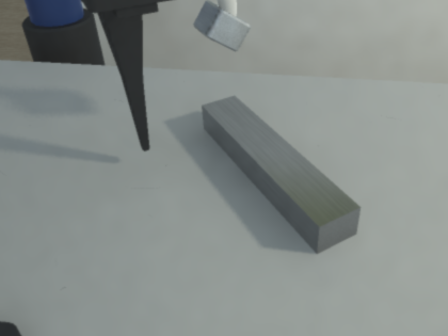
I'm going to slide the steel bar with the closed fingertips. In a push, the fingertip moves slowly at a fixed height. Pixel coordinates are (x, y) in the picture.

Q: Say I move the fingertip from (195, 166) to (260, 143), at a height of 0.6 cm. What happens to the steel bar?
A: It slides, and turns clockwise by about 20° (seen from above).
